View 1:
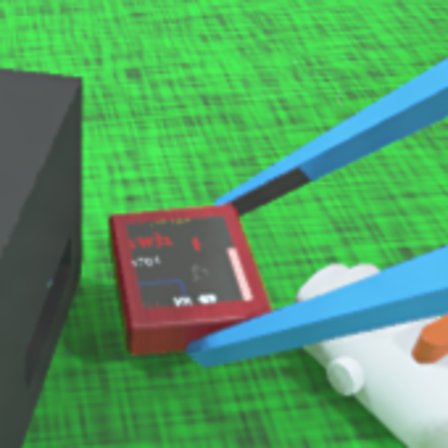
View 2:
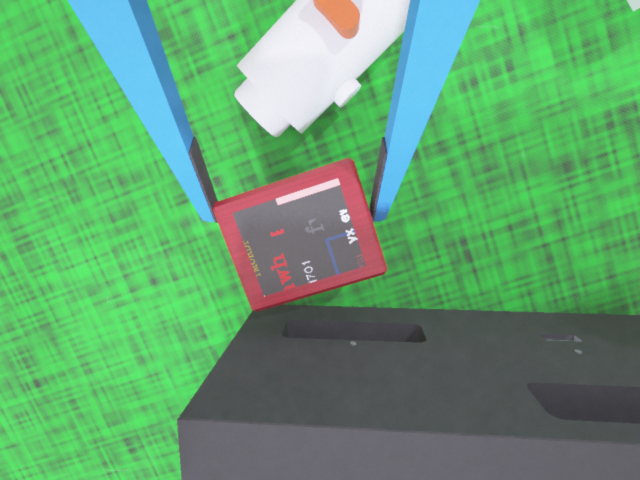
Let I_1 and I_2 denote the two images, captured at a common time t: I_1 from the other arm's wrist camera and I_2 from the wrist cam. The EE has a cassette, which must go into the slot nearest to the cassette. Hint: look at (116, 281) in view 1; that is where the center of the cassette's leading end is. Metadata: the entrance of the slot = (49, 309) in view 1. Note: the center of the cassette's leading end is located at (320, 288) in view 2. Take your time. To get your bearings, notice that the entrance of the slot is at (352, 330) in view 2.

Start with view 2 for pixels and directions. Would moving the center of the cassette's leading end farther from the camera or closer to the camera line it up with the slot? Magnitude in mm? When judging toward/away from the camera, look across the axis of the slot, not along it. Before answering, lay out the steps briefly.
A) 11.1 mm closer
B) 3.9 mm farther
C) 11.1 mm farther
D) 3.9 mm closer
View 2: leading end at (320, 288), slot at (352, 330)
View 1: leading end at (116, 281), slot at (49, 309)
Let g be the gap along the axis, d the offset away from view 2's camera, and s the offset to the right in view 2
s ≈ -11.8 mm
In view 2 it looks 13.7 mm out along the axis: 0.91 g + 0.42 d + 0.02 s = 13.7
In view 1 it looks -11.5 mm across the axis (down is positive): 0.65 d + 0.76 s = -11.5
Solving: g = 17.1 mm, d = -3.9 mm
=> B
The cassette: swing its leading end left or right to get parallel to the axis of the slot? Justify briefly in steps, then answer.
Leading end at (320, 288)
30 mm back along its center line: (292, 207)
If it were straight, that would be at (320, 202)
The difference has a component of 28.0 px left
At about 2.97 px/mm, that's 28.0 / 2.97 = 9.4 mm
Its back end leans asin(9.4 / 30) = 18° that way, so its leading end points right
=> Left
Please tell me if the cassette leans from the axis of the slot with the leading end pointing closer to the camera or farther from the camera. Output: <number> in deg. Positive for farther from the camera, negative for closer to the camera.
1
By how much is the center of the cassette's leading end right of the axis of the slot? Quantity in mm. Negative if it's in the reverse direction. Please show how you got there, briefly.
Leading end at (320, 288), slot at (352, 330)
Gap along the axis ≈ 17.2 mm
Pushed straight in, it lands at (320, 334)
Its miss has a component of 32.7 px left
Scale that way ≈ 2.76 px/mm
Offset = 32.7 / 2.76 = 11.8 mm
=> -11.8
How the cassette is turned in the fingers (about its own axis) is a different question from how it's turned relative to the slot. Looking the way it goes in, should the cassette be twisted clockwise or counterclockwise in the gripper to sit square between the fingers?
It should be twisted counterclockwise in the gripper.
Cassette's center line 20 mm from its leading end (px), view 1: (184, 275)
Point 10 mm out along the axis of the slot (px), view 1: (83, 315)
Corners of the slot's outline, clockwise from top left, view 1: (70, 233), (70, 270), (26, 393), (23, 357)
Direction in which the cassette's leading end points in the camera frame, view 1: [-1.00, 0.08, 0.01]
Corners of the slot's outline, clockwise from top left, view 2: (287, 319), (419, 323), (428, 342), (280, 337)
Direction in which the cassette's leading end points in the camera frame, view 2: [0.31, 0.93, 0.17]
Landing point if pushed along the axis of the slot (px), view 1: (59, 271)
